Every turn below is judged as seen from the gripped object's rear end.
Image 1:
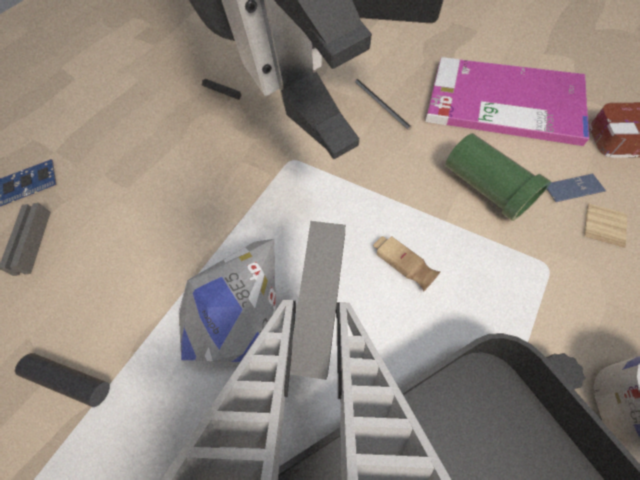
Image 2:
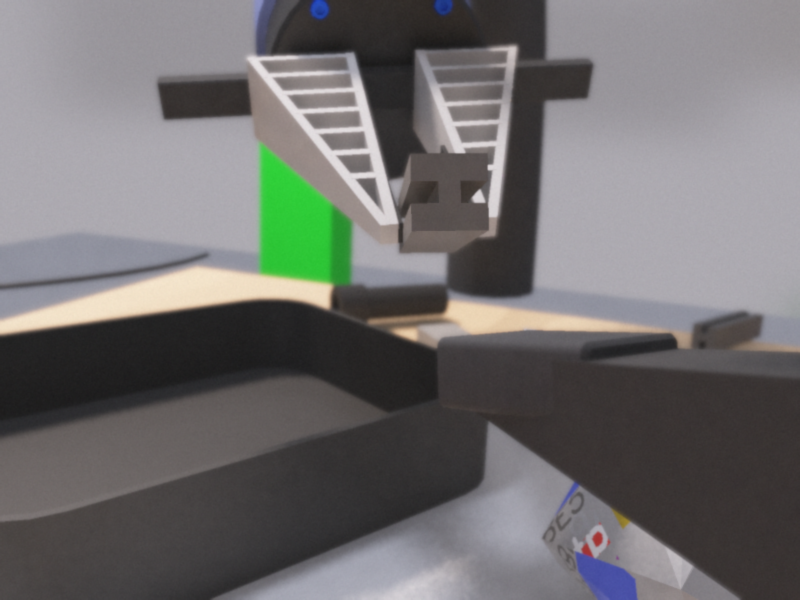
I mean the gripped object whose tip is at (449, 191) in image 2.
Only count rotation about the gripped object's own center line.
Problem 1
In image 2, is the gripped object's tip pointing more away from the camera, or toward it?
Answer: Toward

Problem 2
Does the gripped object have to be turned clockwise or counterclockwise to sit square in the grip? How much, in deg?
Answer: Clockwise, 4.1°
